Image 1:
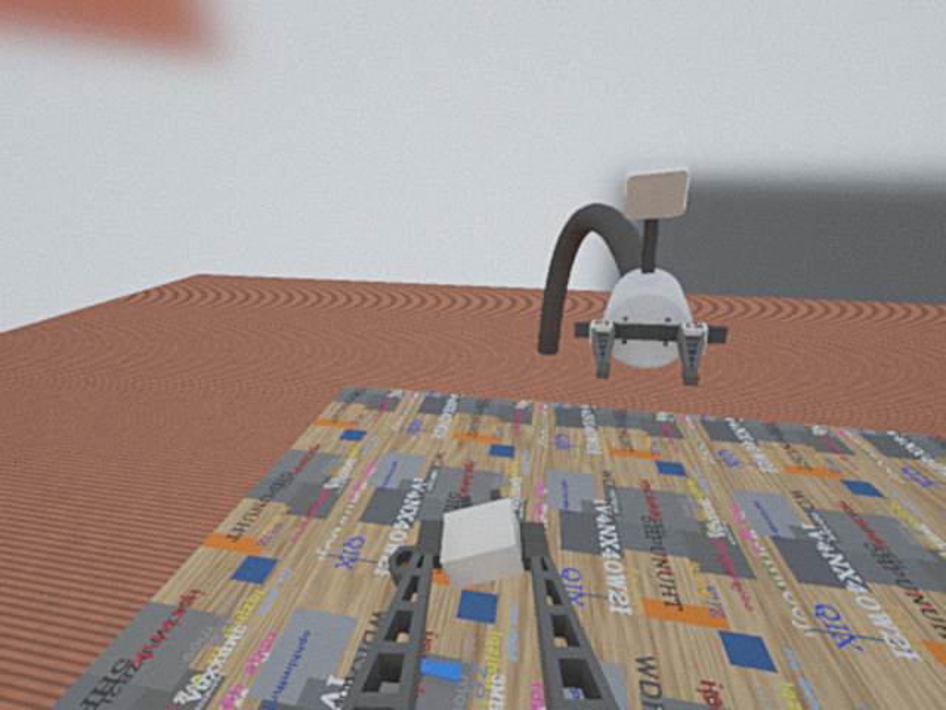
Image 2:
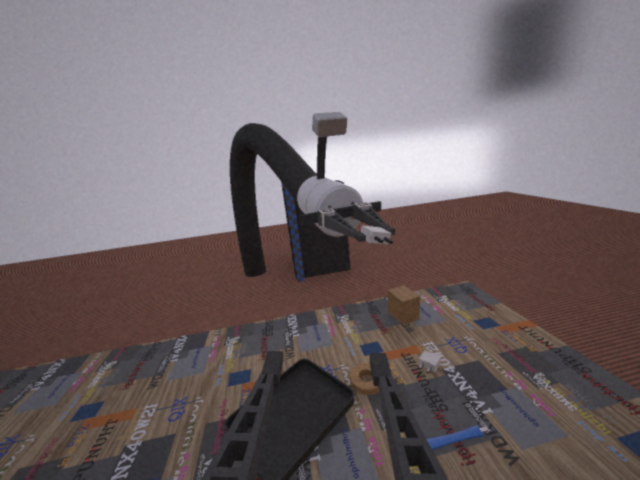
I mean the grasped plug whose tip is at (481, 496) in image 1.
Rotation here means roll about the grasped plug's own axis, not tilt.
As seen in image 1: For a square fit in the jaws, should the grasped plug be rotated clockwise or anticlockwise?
clockwise
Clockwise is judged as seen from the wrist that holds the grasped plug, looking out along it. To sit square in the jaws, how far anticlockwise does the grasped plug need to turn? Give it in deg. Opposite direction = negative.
-17.0
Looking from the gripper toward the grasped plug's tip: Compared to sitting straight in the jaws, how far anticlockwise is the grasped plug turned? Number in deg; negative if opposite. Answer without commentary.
17.0
